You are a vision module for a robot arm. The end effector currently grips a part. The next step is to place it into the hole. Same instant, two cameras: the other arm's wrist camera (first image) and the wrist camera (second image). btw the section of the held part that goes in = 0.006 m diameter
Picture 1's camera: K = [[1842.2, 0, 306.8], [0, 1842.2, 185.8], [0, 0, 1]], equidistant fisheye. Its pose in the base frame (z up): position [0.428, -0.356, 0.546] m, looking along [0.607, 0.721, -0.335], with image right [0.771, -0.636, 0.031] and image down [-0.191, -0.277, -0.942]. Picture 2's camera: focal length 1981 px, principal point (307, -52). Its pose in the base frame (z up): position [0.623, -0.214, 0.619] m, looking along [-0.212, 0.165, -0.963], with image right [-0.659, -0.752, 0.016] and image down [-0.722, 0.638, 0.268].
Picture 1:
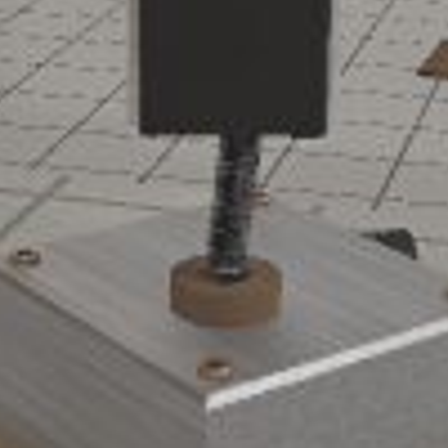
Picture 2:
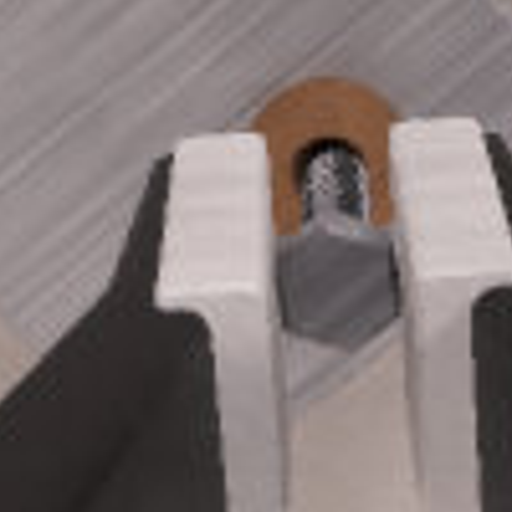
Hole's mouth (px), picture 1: (225, 273)
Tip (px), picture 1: (224, 265)
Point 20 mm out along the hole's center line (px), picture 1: (228, 132)
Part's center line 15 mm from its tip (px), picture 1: (238, 159)
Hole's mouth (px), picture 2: (329, 173)
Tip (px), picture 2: (336, 181)
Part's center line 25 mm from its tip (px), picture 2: (337, 270)
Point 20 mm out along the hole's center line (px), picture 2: (335, 265)
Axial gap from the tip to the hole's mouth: 1 mm
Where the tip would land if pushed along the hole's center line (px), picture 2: (335, 174)
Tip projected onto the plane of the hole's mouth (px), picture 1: (224, 275)
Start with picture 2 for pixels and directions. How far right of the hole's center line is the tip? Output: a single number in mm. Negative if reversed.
1
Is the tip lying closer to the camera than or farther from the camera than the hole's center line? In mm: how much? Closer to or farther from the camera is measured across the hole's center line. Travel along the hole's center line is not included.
0 mm
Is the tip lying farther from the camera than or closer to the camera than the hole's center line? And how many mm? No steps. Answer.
0 mm
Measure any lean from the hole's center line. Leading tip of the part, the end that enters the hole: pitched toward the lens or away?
Away
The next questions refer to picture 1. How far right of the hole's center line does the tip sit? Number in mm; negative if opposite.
0
